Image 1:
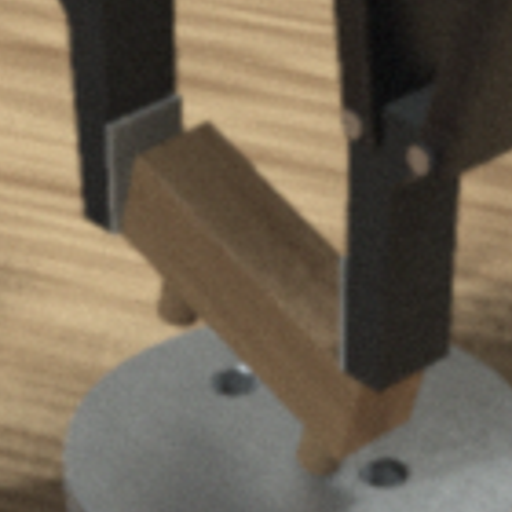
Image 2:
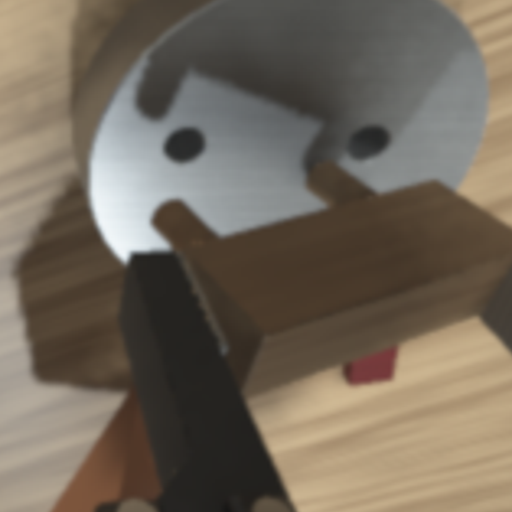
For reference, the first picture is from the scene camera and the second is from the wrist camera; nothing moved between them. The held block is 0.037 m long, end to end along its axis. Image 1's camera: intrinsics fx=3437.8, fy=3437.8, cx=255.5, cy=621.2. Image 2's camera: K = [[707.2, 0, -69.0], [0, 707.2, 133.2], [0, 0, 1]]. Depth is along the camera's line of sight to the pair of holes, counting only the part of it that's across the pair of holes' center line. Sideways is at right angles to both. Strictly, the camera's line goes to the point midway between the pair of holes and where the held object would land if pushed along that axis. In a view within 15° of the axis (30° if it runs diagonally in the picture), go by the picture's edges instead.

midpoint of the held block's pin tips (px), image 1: [247, 384]
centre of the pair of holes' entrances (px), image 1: [308, 426]
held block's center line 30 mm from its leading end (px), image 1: [276, 274]
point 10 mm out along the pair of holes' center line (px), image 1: [307, 379]
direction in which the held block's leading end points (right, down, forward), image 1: [-0.16, 0.57, 0.81]
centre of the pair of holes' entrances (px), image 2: [276, 144]
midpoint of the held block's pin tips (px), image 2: [245, 192]
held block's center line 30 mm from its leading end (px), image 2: [363, 293]
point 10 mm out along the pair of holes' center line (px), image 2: [298, 170]
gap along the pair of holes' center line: 7.9 mm
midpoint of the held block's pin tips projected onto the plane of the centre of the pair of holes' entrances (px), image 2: [231, 171]
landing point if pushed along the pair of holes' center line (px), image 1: [248, 421]
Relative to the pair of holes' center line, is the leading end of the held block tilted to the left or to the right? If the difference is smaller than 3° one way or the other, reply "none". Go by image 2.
left
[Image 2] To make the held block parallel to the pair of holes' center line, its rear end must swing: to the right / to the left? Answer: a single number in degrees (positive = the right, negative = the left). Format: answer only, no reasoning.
-12
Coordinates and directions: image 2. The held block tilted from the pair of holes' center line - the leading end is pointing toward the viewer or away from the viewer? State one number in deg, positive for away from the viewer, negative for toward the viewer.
-16
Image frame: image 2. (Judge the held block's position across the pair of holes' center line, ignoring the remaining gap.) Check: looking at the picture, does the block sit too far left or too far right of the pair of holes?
Too far left
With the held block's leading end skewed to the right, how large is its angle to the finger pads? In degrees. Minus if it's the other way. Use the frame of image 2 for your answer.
-20
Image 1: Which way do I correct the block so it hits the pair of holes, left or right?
right
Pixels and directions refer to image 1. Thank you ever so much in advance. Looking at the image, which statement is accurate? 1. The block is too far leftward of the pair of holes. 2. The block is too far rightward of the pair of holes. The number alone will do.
1
